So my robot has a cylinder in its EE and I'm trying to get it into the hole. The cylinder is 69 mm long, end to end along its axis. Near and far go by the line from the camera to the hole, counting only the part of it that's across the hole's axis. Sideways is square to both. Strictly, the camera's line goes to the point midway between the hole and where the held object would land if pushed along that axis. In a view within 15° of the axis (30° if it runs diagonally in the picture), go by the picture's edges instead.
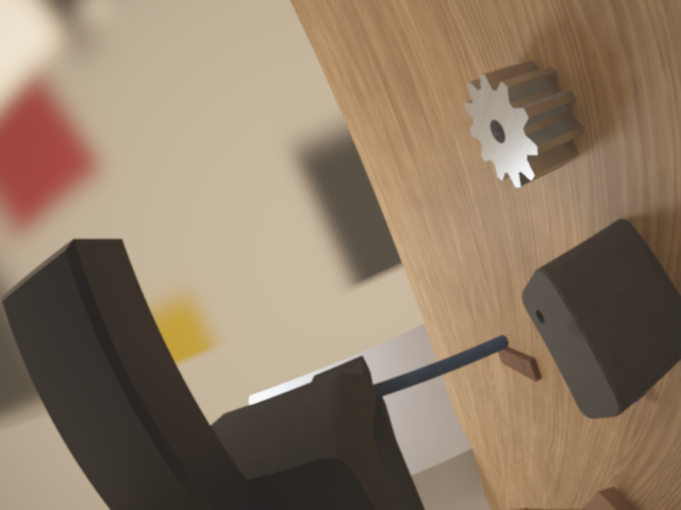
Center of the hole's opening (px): (540, 316)
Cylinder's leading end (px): (506, 340)
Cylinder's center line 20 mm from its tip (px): (449, 364)
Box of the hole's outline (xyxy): [535, 309, 544, 323]
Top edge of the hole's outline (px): (536, 310)
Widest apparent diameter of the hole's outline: 15 px
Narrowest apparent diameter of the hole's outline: 6 px
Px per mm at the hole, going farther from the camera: 1.2
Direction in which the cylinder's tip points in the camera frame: [0.94, -0.33, -0.03]
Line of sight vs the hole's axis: 66°
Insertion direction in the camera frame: [0.91, -0.41, -0.02]
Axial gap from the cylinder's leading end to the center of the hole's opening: 14.4 mm
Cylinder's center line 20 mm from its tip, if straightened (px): (451, 369)
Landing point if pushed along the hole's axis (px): (541, 319)
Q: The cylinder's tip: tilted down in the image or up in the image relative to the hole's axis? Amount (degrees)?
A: 5° down
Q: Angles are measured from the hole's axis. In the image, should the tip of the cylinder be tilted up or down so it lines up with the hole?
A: up
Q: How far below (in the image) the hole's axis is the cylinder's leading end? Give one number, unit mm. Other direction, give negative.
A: 1.2
